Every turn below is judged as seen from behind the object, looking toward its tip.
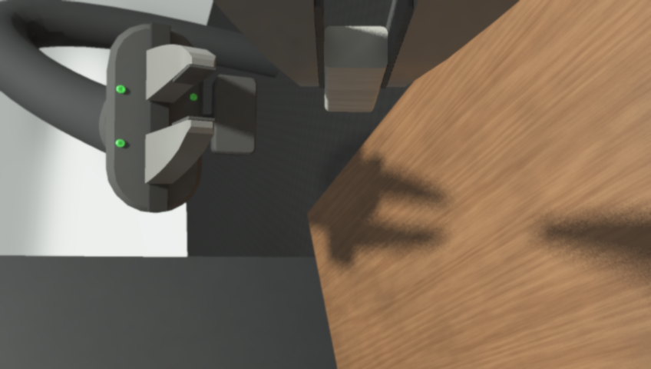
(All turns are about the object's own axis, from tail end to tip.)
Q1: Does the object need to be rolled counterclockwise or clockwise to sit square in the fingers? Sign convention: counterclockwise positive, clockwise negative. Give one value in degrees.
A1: 0.7
